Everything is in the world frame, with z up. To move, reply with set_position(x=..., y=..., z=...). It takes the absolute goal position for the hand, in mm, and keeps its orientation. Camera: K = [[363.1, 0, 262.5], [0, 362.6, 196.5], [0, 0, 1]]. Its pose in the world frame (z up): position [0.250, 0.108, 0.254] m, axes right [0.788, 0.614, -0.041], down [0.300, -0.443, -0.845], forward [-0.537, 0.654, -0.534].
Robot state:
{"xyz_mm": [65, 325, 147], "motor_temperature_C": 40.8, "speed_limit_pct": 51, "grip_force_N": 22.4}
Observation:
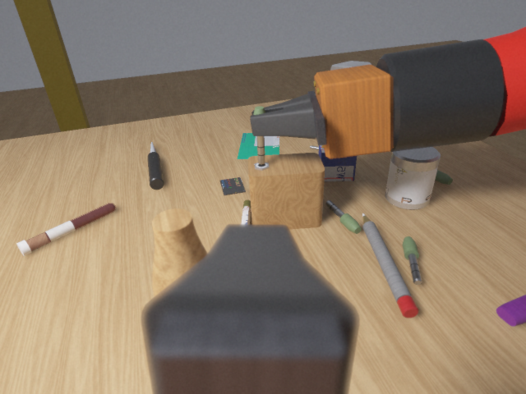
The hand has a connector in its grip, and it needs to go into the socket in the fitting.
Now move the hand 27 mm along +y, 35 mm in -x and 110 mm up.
set_position(x=30, y=352, z=257)
